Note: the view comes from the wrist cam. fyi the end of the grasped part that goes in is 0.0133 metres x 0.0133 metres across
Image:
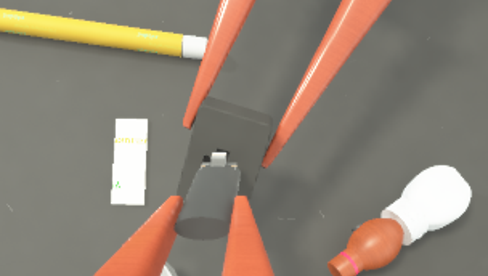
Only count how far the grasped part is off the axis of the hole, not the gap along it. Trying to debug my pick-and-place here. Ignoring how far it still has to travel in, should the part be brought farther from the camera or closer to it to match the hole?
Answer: Farther
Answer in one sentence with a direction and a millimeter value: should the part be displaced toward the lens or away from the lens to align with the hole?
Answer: It should be displaced 1 mm away from the lens.
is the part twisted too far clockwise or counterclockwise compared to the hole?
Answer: counterclockwise
